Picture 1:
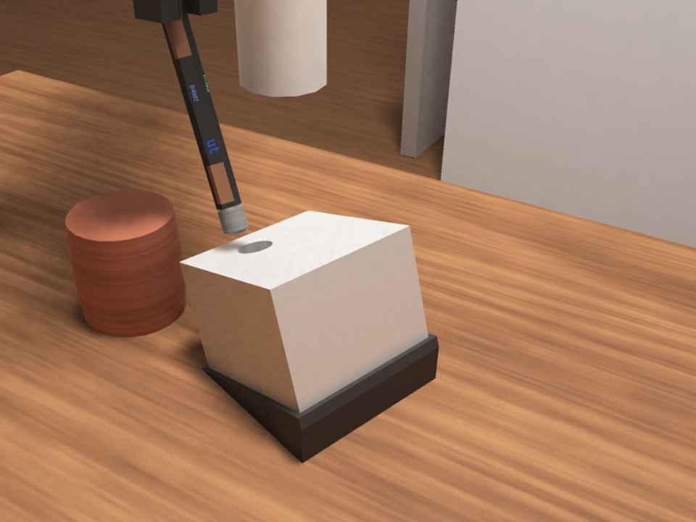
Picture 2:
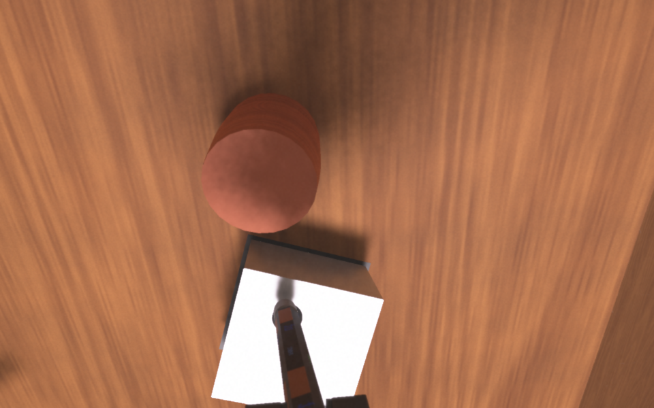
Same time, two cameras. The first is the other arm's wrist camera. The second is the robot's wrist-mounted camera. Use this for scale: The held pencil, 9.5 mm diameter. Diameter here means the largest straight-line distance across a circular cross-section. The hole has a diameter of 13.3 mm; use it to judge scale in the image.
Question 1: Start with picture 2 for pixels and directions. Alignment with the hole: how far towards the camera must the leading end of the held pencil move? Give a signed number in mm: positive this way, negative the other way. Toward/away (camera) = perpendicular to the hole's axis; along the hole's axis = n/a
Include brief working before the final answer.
Picture 2: leading end at (284, 309), hole at (287, 317)
Picture 1: leading end at (236, 232), hole at (255, 247)
Let g be the gap along the axis, d the offset away from picture 2's camera, and s the offset to the right in picture 2
s ≈ -1.0 mm
In picture 2 it looks -3.2 mm out along the axis: 0.43 g + 0.9 d + 0.01 s = -3.2
In picture 1 it looks 6.8 mm out along the axis: 0.96 g - 0.2 d + 0.2 s = 6.8
Solving: g = 6.0 mm, d = -6.4 mm
=> -6.4
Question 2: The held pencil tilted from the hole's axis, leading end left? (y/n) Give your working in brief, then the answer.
Leading end at (284, 309)
50 mm back along its center line: (295, 360)
If it were straight, that would be at (285, 380)
The difference has a component of 10.1 px right
At about 3.35 px/mm, that's 10.1 / 3.35 = 3.0 mm
Its tail end leans asin(3.0 / 50) = 3° that way, so its leading end points left
=> yes
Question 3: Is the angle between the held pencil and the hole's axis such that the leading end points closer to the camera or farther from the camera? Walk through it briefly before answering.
If it were straight, the held pencil would be seen about 24° from end-on
It's seen about 18° from end-on
Its tail end leans 24 - 18 = 6° closer to the camera, so its leading end points farther from the camera
=> farther
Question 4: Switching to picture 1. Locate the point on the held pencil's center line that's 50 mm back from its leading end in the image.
(197, 97)
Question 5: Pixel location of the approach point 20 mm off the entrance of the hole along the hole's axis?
(242, 195)
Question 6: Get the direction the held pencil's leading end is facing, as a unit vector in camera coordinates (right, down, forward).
[0.25, 0.95, 0.21]
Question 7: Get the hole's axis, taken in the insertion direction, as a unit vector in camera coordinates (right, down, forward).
[0.19, 0.93, 0.33]
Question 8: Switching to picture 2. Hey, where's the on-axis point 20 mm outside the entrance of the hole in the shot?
(287, 340)
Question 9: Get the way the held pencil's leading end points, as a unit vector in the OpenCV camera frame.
[-0.15, -0.08, 0.99]
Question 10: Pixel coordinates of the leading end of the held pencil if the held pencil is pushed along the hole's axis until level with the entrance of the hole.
(284, 303)
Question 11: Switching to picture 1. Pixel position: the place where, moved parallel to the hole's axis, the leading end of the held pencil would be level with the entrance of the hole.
(240, 247)
